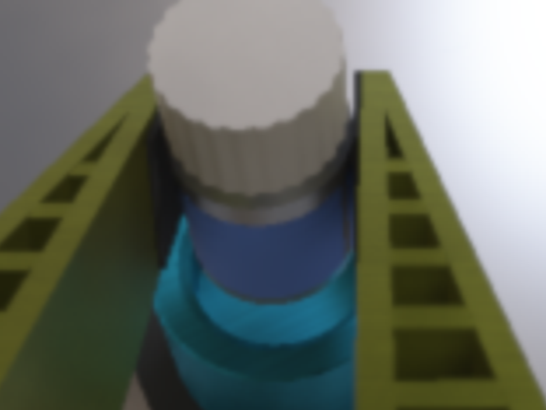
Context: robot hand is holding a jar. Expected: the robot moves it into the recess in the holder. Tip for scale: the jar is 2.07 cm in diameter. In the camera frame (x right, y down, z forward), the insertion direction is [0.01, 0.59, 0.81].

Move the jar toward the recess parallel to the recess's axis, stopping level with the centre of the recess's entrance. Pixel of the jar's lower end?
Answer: [279, 256]
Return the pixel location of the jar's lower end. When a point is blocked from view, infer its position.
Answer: [276, 237]
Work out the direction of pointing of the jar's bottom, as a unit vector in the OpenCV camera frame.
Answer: [0.01, 0.59, 0.81]
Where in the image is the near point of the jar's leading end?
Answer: [286, 296]
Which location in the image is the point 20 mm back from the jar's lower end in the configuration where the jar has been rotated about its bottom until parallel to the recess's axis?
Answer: [263, 153]
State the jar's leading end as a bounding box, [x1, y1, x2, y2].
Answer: [211, 182, 341, 297]
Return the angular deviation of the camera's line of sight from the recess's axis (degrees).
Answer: 28
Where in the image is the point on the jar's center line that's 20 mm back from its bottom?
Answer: [263, 153]
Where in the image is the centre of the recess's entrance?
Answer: [279, 254]
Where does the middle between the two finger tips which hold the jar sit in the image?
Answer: [271, 131]
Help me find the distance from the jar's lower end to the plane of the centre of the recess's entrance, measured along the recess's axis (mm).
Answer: 5.0
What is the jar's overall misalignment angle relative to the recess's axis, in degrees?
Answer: 0
